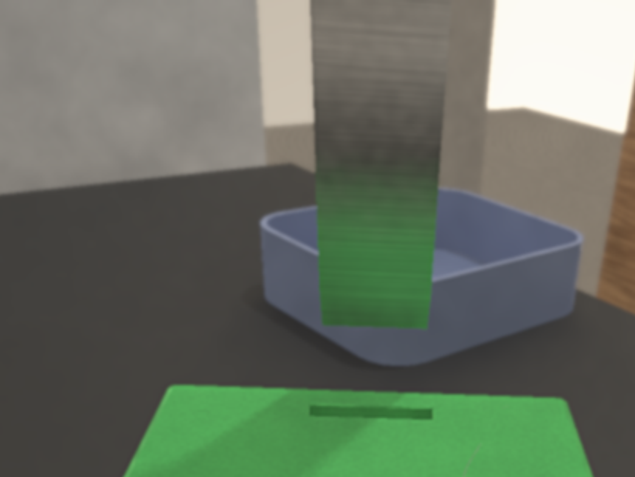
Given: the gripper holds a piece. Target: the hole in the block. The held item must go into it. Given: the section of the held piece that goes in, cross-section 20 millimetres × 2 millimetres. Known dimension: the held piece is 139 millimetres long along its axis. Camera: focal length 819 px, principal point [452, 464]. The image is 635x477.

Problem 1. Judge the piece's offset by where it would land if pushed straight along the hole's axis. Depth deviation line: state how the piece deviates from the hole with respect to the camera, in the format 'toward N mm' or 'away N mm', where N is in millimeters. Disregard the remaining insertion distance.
away 13.1 mm
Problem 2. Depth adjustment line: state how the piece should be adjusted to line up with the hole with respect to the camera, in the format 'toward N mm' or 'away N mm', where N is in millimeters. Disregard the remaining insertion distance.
toward 13.1 mm
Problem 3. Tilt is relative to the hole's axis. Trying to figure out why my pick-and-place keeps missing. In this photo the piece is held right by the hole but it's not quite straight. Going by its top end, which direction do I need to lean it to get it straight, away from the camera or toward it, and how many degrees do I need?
Away from the camera, 9°
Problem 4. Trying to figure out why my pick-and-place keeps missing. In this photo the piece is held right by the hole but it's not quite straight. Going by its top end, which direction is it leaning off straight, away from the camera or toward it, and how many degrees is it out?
Toward the camera, 9°
